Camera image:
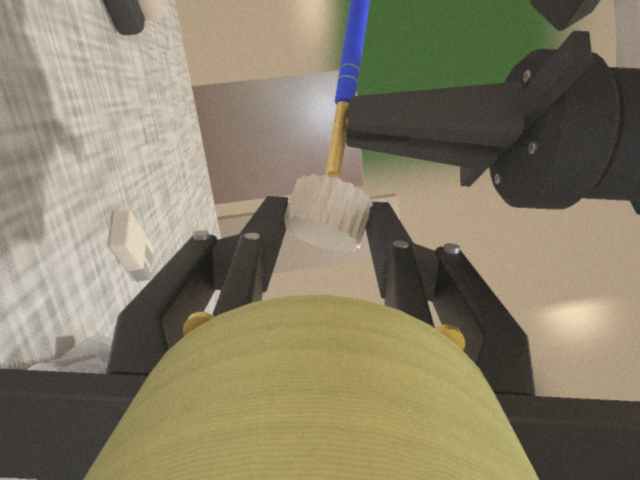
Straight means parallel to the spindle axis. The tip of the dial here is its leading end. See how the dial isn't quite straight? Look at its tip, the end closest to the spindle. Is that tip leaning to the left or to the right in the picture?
Right

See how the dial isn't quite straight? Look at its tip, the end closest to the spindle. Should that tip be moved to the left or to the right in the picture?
Left

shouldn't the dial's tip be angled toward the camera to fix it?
yes

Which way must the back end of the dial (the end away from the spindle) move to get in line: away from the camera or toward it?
Away from the camera

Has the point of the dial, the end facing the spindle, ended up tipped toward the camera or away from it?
Away from it

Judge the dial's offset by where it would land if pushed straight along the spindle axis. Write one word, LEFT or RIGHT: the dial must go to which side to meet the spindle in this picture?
LEFT

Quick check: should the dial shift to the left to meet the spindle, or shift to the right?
It should shift to the left.

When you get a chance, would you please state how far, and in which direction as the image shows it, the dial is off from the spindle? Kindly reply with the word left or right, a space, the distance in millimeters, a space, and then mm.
right 1.8 mm
